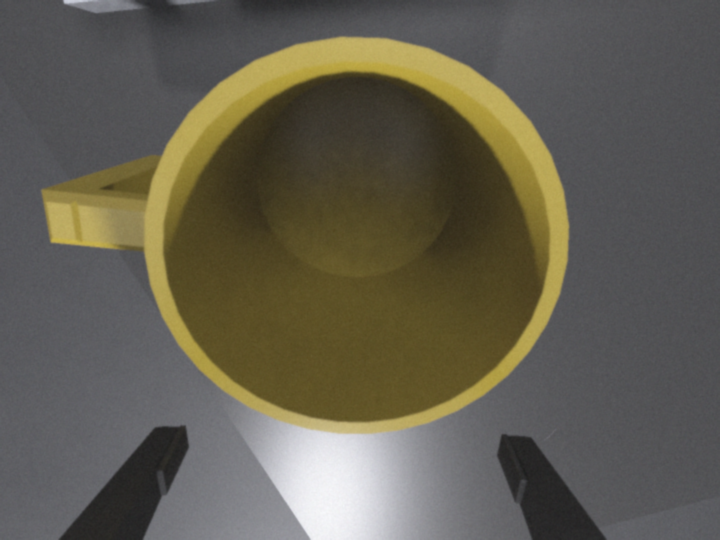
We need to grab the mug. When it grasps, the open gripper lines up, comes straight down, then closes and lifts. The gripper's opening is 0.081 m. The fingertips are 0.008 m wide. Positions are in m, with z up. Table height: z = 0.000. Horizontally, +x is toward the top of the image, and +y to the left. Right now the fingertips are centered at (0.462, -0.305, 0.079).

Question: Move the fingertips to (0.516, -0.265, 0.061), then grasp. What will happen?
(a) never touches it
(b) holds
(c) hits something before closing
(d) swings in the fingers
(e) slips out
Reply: b
